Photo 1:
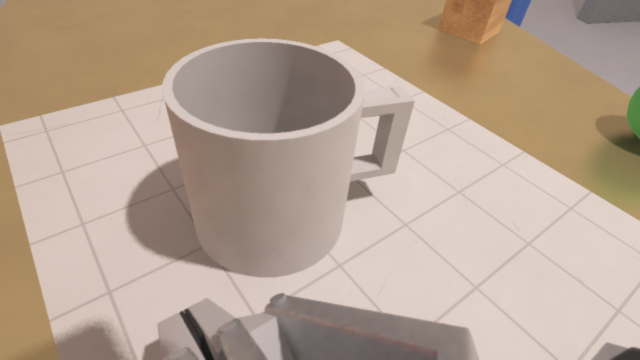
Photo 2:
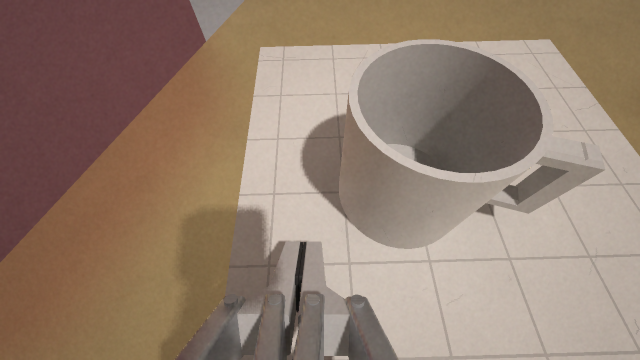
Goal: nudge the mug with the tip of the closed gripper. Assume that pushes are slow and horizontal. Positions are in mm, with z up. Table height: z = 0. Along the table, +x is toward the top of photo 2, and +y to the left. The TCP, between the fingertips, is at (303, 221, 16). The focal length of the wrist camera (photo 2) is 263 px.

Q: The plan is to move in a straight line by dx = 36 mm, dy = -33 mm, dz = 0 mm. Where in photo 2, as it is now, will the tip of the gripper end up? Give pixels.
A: (363, 194)

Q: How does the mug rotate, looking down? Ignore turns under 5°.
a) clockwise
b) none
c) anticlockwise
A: a
